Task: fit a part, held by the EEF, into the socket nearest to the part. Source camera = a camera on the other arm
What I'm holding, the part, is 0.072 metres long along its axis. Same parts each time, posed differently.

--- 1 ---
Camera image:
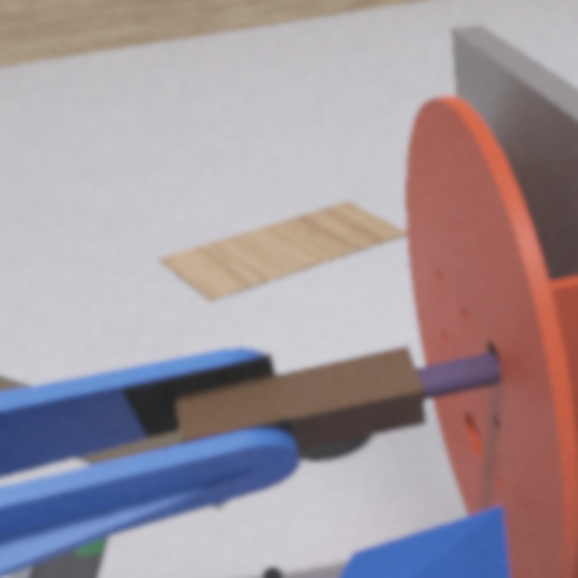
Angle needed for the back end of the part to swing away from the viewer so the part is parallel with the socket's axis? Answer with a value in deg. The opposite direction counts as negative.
-2
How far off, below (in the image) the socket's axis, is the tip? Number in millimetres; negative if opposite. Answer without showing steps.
2.6
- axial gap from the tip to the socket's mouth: 0.3 mm

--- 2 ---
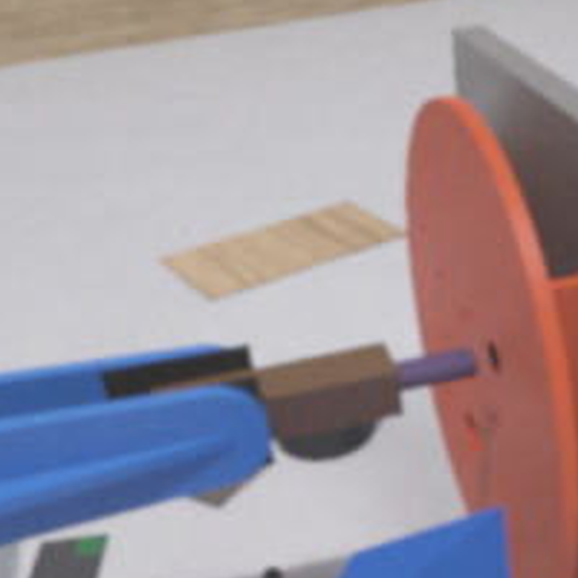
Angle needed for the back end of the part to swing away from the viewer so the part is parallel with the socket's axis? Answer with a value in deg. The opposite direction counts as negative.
0
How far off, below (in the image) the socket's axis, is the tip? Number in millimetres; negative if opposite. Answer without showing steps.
0.0
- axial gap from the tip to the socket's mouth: 5.0 mm

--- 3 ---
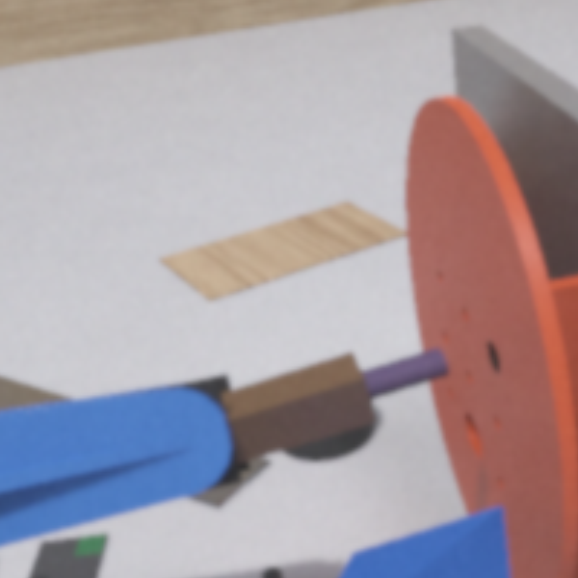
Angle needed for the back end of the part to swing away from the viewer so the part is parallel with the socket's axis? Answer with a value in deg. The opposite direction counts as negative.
-4
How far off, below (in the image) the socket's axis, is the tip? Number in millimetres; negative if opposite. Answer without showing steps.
-1.4
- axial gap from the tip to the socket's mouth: 12.1 mm
